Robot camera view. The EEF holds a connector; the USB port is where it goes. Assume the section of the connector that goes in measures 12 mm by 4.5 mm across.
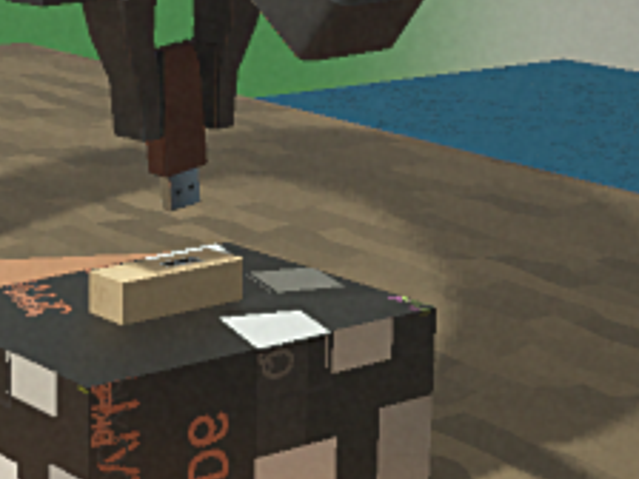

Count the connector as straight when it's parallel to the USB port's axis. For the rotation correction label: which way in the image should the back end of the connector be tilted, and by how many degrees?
Right, 5.2°
